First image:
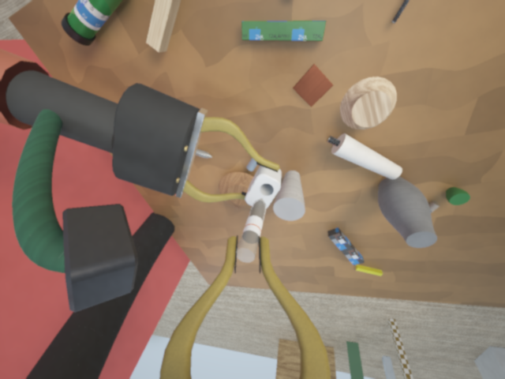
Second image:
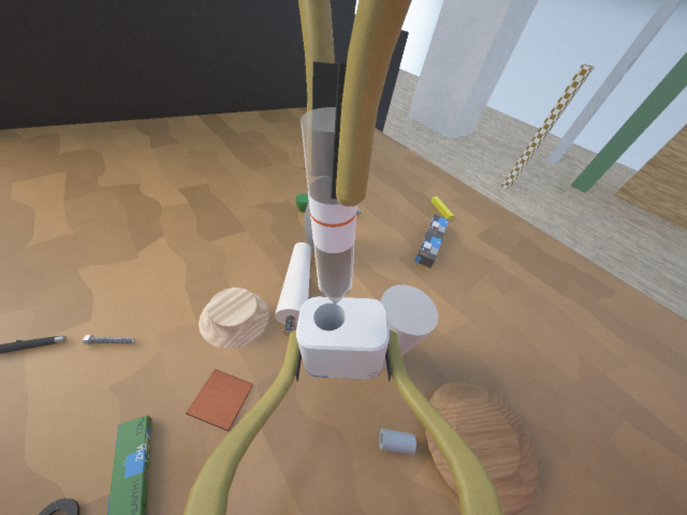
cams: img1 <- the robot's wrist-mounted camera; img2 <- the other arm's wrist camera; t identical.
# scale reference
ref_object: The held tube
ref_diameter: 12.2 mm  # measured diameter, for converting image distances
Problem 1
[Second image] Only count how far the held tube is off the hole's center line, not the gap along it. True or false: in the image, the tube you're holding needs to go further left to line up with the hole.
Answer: True
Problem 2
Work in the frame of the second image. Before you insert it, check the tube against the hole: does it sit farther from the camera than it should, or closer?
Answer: Closer
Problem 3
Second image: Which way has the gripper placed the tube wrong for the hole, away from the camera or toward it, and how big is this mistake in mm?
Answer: Toward the camera, 2.5 mm.
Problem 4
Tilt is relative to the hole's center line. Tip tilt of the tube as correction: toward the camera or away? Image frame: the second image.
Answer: As correction, the tip should be tilted 2° toward the camera.
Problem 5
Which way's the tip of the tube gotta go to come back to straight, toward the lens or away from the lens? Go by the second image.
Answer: Toward
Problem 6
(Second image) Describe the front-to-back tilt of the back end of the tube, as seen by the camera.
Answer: Leaning toward the camera
